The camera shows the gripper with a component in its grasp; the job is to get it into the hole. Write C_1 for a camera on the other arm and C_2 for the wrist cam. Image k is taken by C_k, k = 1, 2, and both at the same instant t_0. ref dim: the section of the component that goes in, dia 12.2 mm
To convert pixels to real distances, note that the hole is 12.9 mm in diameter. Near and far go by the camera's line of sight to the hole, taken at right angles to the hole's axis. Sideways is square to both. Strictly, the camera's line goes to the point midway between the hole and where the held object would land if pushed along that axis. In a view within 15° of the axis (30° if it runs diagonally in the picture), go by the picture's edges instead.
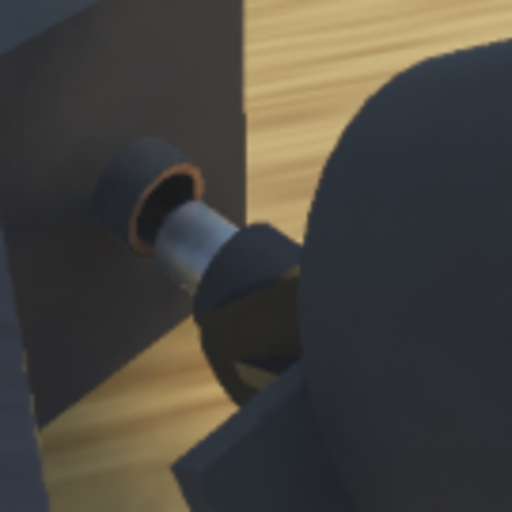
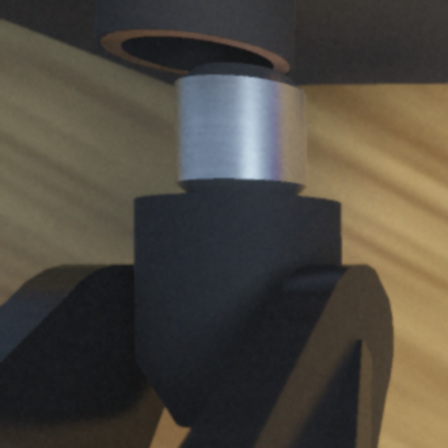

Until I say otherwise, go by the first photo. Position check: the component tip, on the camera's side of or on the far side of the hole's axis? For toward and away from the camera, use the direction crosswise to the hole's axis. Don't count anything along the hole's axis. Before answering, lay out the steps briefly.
The first photo: tip at (173, 230), hole at (166, 208)
The second photo: tip at (242, 74), hole at (201, 57)
Let g be the gap along the axis, d the offset away from the first photo's camera, and s the offset downward in the first photo
s ≈ 1.9 mm
In the first photo it looks 2.9 mm out along the axis: 0.84 g + 0.54 d = 2.9
In the second photo it looks 3.8 mm across the axis (right is positive): 0.92 d - 0.39 s = 3.8
Solving: g = 0.3 mm, d = 4.9 mm
Answer: Far side
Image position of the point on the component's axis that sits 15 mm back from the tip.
(241, 280)
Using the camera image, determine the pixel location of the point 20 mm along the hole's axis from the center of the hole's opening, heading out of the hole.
(256, 278)
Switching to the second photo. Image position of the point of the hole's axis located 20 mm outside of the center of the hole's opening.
(198, 255)
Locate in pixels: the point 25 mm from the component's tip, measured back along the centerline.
(245, 304)
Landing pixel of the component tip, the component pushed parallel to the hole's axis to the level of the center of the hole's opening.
(242, 72)
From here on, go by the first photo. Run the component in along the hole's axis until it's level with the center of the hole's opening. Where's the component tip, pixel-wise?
(172, 229)
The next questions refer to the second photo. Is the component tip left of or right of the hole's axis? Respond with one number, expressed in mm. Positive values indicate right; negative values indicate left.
3.7
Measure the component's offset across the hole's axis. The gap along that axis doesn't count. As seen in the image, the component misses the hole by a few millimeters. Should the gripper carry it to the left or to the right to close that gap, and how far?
To the left, 3.7 mm
